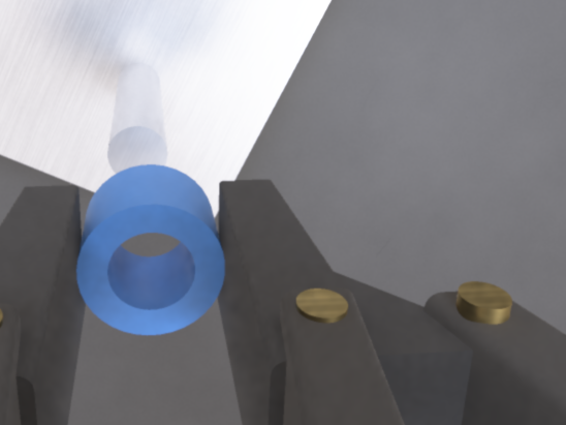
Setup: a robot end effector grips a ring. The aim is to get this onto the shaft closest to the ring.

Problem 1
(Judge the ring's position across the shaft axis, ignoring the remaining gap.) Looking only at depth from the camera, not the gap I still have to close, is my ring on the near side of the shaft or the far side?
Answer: It's on the far side.
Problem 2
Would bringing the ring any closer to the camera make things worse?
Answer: No
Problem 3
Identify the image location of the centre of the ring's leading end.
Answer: [149, 223]
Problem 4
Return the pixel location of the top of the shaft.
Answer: [137, 154]
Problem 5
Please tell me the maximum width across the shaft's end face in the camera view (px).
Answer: 60
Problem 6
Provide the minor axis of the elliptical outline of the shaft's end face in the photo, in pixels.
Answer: 56
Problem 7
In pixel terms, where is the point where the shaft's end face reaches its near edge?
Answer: [137, 126]
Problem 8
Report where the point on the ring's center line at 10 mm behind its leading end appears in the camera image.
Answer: [151, 255]
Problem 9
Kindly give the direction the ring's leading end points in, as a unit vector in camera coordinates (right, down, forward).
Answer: [-0.10, -0.30, 0.95]
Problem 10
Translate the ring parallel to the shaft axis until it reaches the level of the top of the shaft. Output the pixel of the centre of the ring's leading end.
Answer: [148, 170]
